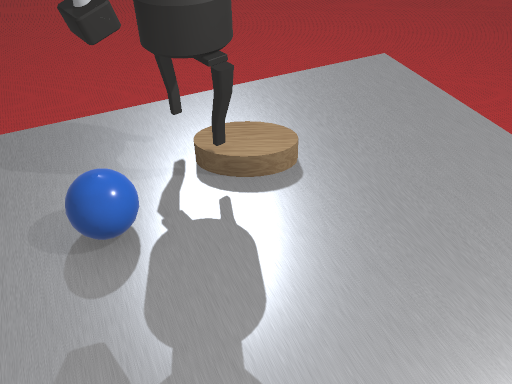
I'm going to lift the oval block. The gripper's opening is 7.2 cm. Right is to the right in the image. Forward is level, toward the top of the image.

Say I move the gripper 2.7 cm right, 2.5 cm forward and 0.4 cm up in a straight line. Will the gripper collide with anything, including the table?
No.
